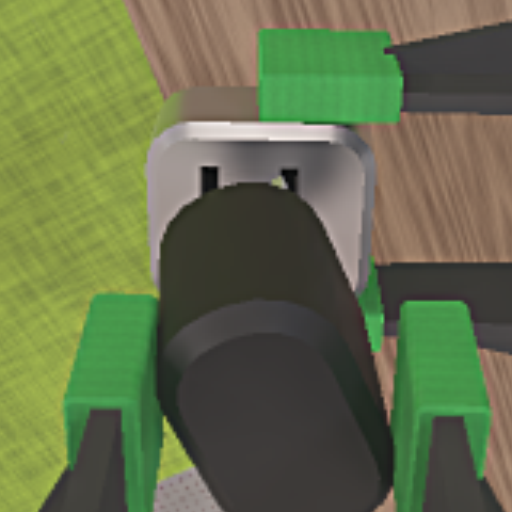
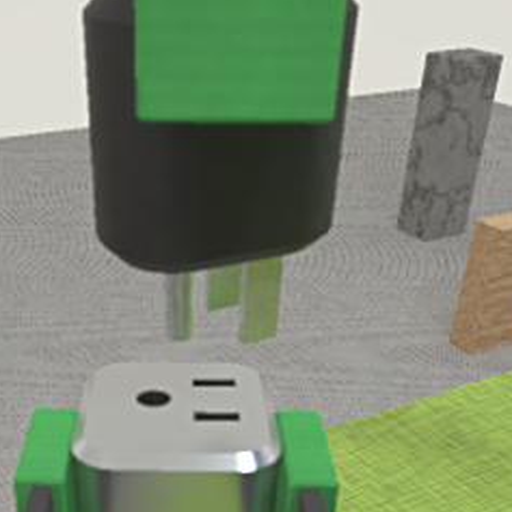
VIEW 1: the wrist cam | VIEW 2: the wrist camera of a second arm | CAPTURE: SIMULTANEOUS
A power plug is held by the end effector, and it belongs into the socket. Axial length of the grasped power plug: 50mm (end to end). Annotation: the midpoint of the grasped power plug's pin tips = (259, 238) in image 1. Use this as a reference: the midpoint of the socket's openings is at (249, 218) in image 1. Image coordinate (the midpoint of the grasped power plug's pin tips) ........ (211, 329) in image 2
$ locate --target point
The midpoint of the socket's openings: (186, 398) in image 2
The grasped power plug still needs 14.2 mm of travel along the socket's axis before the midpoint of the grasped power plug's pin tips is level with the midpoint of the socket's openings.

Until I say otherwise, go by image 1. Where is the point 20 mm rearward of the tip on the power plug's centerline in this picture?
(266, 307)
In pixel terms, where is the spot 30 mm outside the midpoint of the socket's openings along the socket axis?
(242, 315)
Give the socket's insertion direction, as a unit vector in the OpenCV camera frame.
[0.02, -0.55, 0.83]
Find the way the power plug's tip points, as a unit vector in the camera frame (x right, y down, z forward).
[-0.06, -0.56, 0.83]
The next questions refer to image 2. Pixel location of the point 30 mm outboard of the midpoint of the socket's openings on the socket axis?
(189, 231)
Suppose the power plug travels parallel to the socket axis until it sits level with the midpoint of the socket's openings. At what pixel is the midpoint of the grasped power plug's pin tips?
(209, 404)
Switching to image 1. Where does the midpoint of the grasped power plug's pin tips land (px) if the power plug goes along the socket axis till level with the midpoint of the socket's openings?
(261, 196)
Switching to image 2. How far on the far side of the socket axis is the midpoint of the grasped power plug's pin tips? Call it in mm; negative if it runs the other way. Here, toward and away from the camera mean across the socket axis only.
-1.8
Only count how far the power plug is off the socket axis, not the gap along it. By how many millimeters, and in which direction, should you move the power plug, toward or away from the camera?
1.8 mm away from the camera
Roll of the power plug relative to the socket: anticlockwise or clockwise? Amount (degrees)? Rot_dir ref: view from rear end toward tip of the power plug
24 deg anticlockwise
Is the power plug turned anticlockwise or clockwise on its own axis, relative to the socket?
Anticlockwise
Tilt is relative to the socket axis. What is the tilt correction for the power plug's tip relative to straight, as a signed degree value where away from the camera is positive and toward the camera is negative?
-5°
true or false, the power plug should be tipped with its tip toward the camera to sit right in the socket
true
